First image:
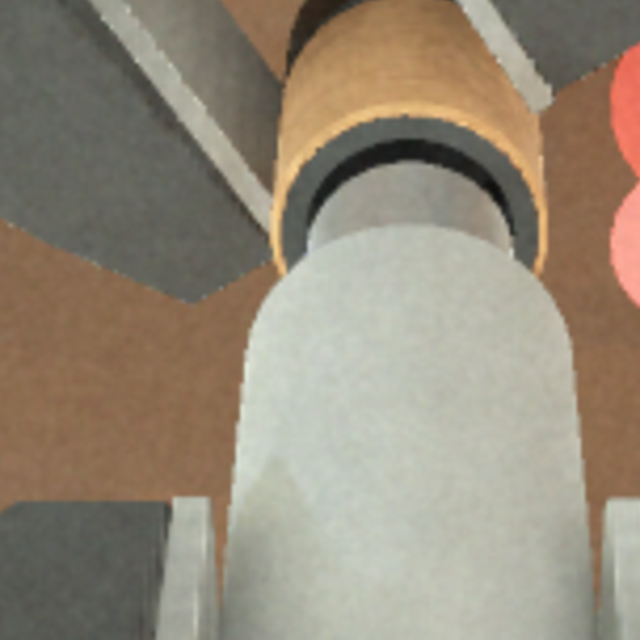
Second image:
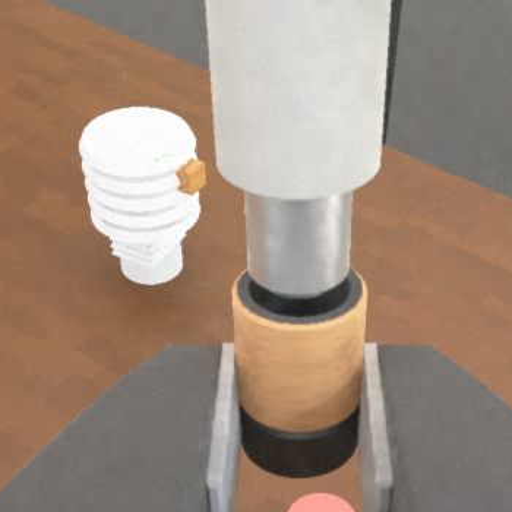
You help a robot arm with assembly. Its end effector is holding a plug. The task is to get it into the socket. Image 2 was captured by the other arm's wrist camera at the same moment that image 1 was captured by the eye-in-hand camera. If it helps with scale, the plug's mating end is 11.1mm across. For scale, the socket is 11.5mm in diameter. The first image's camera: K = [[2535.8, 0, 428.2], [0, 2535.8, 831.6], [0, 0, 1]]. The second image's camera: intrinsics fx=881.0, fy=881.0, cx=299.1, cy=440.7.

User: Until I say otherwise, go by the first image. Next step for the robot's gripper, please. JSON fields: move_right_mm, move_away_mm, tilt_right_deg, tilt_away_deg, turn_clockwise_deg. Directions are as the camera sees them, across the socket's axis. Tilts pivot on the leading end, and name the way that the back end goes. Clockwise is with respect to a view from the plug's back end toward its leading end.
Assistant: {"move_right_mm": 0.0, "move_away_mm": 0.2, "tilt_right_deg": 0, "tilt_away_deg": 0, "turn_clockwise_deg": 0}
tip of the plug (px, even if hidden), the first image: (410, 244)
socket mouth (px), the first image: (409, 237)
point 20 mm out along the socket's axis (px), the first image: (408, 427)
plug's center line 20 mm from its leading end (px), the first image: (409, 437)
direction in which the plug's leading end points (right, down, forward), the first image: [0.00, -0.64, 0.77]
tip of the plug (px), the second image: (298, 278)
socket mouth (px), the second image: (299, 287)
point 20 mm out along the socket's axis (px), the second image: (299, 112)
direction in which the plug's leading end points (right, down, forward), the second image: [0.00, 0.73, 0.69]
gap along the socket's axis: 1 mm
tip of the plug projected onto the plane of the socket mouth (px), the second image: (298, 288)
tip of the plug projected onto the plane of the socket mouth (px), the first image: (410, 234)

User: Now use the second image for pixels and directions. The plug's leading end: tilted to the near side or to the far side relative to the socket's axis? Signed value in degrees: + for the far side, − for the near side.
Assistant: 0
